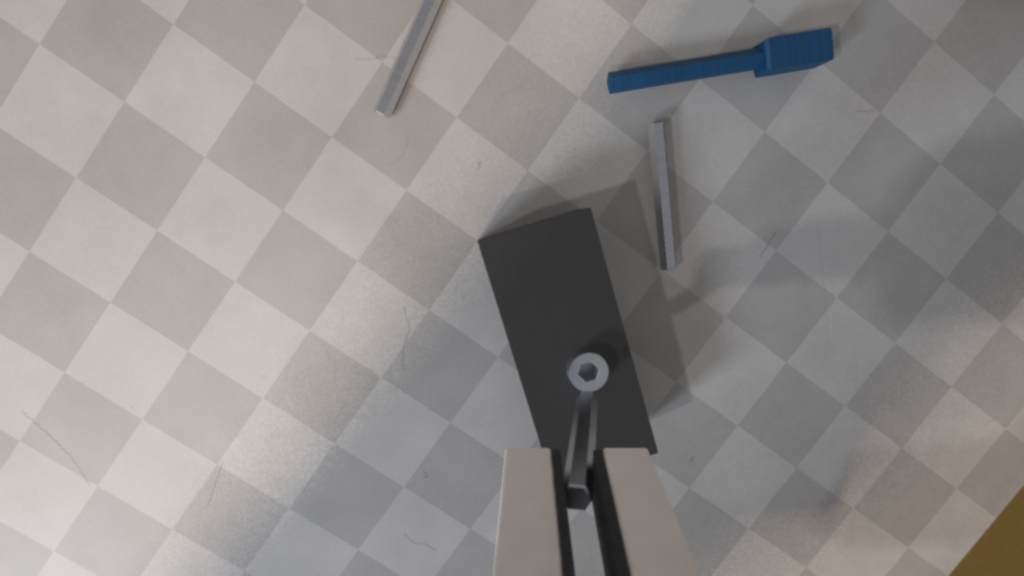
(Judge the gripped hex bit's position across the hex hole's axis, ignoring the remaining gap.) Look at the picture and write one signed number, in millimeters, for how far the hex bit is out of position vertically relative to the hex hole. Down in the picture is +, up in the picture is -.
+3.4 mm

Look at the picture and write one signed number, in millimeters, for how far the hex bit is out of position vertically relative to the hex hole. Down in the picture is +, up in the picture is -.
+3.4 mm

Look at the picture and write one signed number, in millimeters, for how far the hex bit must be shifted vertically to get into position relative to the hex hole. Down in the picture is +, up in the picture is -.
-3.4 mm

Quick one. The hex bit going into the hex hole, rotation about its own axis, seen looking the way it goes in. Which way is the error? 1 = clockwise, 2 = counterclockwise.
1

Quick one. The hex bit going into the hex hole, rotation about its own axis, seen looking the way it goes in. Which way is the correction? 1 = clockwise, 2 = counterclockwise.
2

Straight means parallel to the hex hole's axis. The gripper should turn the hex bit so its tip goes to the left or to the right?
So the tip goes to the left.

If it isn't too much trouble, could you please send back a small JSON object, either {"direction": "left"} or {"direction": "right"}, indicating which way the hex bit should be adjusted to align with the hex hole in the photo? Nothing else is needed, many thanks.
{"direction": "right"}

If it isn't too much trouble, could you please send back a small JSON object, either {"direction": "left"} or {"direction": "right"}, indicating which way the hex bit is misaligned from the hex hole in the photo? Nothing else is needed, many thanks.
{"direction": "left"}

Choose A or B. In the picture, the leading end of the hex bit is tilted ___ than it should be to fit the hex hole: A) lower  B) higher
B

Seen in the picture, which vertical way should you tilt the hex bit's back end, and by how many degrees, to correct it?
Up, 2°

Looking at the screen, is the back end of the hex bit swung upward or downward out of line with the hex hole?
downward
